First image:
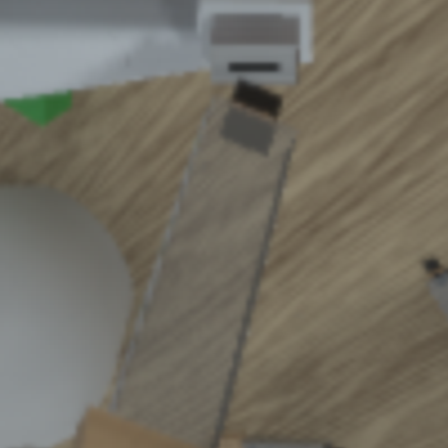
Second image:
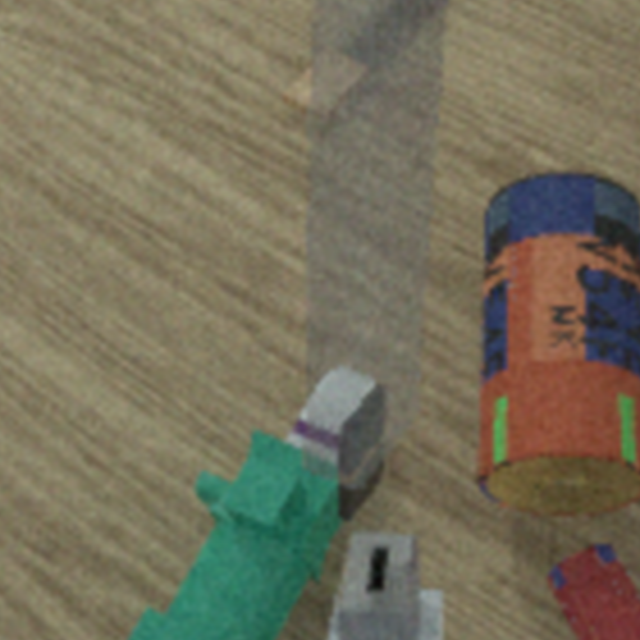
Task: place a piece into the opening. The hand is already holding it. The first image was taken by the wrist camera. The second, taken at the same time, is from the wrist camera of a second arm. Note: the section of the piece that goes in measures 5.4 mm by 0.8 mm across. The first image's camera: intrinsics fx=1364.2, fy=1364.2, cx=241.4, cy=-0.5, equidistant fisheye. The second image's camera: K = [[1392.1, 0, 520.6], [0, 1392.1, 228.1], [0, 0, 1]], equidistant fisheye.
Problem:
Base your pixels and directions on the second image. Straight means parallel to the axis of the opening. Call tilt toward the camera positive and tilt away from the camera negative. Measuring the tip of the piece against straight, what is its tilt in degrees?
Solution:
-10.4°

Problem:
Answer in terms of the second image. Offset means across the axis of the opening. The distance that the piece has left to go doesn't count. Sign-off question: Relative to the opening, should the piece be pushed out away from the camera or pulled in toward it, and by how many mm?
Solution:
In toward the camera, 0.8 mm

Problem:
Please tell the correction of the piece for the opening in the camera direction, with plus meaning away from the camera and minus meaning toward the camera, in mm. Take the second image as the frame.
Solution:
-0.8 mm

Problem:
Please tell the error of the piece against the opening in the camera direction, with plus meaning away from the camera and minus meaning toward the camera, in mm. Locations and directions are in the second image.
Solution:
+0.8 mm

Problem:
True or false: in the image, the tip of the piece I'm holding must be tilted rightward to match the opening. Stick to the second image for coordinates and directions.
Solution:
True

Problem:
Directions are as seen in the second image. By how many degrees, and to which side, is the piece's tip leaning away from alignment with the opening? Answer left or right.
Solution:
4.2 degrees, left

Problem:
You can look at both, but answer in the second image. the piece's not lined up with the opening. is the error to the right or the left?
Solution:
to the left

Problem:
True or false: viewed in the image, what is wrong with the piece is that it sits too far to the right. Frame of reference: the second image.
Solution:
False

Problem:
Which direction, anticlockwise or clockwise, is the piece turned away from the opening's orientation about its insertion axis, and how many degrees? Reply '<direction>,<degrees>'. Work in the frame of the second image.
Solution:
clockwise,21.6

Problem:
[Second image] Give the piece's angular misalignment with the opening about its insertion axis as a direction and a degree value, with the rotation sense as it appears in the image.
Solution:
clockwise 21.6 deg

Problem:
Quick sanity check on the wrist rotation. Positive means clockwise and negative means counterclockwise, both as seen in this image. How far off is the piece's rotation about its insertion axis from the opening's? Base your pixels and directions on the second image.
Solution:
21.6°
